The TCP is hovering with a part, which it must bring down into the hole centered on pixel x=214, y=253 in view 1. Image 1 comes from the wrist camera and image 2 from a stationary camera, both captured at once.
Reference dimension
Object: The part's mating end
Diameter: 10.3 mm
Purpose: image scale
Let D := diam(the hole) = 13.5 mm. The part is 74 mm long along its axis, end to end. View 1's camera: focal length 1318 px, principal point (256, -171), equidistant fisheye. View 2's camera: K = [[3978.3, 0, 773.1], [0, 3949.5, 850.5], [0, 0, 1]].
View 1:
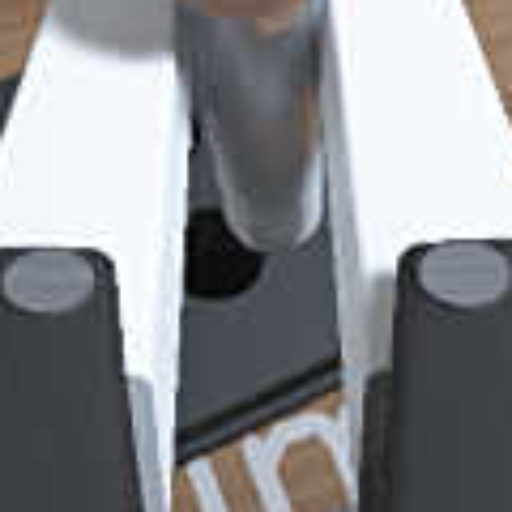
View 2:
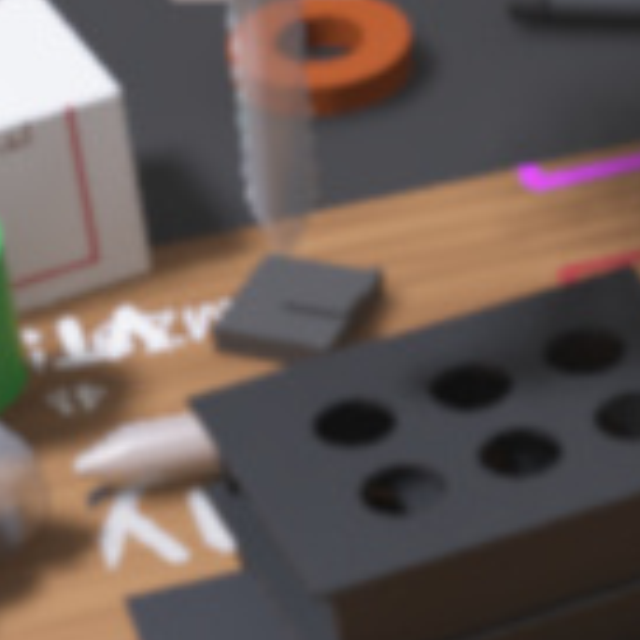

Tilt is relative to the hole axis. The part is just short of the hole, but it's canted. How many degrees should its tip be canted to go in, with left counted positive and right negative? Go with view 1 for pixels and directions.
+2°
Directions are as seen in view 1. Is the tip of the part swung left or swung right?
It's swung right.
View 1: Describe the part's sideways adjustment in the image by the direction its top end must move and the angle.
Right, 2°
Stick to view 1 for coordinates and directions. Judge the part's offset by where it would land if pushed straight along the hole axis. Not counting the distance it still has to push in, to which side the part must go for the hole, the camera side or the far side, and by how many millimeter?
To the far side, 7.4 mm.
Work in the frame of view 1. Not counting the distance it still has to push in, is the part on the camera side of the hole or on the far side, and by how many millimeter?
On the camera side, 7.4 mm.
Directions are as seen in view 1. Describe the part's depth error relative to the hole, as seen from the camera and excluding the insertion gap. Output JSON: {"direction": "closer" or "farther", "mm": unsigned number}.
{"direction": "closer", "mm": 7.4}
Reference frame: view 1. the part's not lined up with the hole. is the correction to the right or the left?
to the left
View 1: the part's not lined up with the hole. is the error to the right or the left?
to the right
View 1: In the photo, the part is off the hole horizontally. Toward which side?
The right side
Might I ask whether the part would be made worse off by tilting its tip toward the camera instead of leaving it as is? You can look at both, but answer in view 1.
No
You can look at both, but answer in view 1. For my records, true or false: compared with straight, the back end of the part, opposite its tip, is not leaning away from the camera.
True
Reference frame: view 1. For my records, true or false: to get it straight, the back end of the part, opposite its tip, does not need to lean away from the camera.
False
